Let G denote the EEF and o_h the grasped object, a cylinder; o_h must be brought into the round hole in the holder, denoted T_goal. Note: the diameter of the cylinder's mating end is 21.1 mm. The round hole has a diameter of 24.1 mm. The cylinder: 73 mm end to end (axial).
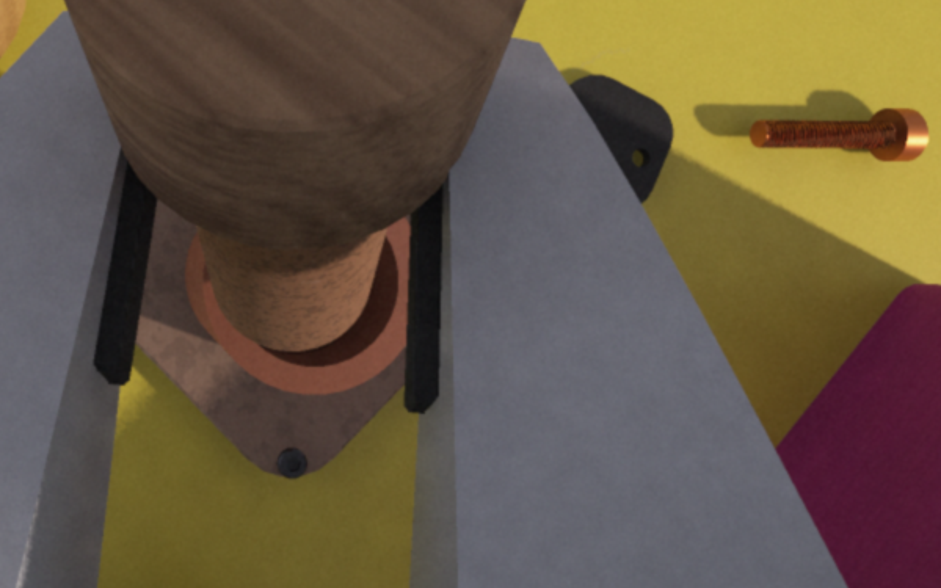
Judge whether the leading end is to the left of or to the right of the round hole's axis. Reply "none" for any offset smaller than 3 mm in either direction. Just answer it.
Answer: left

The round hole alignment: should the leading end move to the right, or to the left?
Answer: right

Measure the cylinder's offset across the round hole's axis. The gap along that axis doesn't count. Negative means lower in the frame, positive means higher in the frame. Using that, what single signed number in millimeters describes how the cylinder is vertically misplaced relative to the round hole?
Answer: +0.8 mm

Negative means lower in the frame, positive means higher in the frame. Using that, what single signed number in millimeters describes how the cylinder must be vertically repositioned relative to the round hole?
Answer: -0.8 mm

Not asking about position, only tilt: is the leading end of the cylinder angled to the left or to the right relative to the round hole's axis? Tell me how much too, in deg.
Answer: right, 9 degrees

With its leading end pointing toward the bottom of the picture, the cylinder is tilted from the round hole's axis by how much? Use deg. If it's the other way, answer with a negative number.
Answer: 19

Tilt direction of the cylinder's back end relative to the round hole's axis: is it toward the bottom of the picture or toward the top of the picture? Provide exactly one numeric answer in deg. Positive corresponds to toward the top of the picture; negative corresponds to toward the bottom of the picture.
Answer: 19

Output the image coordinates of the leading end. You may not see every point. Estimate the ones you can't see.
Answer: [291, 276]

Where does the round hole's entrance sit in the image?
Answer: [315, 280]

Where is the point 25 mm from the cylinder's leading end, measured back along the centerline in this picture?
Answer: [291, 206]

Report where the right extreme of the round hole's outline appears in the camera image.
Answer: [398, 280]

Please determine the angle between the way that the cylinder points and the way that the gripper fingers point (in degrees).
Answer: 90 degrees

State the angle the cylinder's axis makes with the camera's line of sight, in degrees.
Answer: 18 degrees

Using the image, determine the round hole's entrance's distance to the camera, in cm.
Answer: 13.1 cm

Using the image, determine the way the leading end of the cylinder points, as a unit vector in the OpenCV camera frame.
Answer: [0.03, 0.40, 0.92]

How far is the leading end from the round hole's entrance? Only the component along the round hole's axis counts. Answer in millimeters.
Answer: Unclear when looking along the axis: about 0 to 12 mm. A side view would settle it.

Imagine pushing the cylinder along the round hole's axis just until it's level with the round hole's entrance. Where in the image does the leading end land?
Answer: [283, 275]
